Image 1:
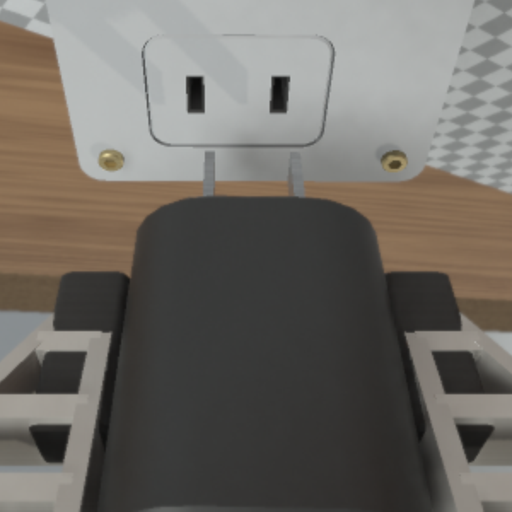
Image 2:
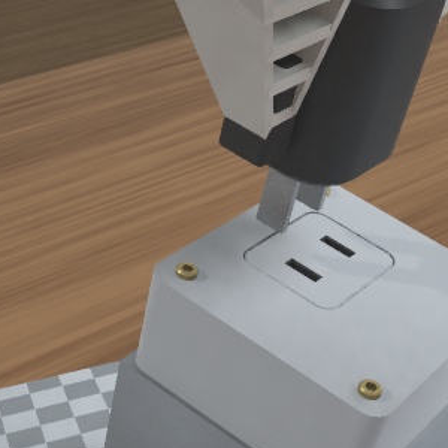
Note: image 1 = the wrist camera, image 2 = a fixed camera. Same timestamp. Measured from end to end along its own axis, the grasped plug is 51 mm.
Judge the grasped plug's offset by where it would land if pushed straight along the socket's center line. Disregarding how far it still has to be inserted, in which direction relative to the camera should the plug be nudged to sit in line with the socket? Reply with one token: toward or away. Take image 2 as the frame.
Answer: toward
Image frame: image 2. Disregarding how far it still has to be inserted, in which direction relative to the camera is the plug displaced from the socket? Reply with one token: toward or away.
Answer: away
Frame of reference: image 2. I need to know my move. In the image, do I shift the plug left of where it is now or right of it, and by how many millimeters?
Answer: Right of it, 9 mm
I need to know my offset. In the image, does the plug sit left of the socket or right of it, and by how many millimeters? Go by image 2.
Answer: Left of it, 9 mm
